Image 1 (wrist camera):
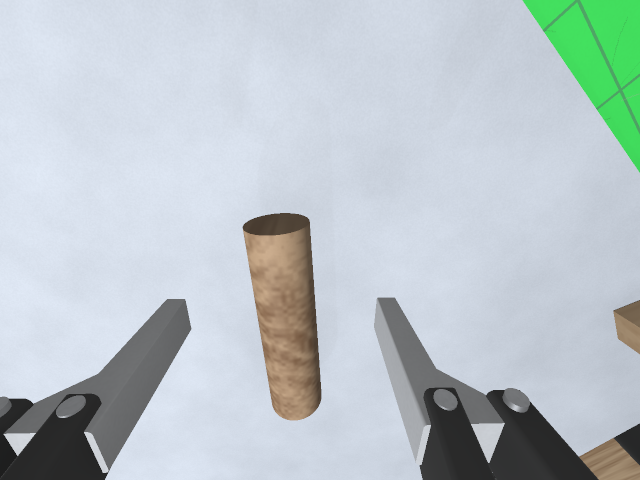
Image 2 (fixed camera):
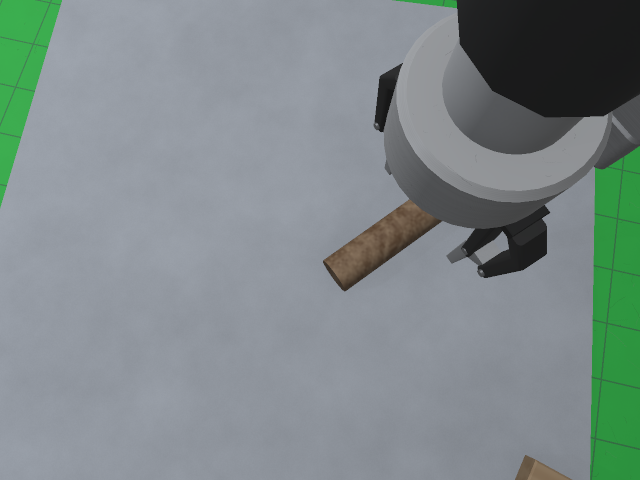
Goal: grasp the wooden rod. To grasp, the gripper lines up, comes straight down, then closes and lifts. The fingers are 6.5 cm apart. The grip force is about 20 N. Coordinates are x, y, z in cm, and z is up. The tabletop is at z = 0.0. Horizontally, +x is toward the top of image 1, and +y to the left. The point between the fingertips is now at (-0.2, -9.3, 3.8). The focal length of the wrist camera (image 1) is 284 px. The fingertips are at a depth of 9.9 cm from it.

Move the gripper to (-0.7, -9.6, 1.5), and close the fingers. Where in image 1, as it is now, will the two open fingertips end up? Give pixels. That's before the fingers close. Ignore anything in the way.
(219, 292) and (370, 291)

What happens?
It's held firmly, and lifts cleanly.

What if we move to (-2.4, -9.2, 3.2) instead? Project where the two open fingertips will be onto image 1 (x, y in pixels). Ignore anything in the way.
(201, 351) and (365, 349)

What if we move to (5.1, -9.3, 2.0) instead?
(182, 150) and (375, 152)
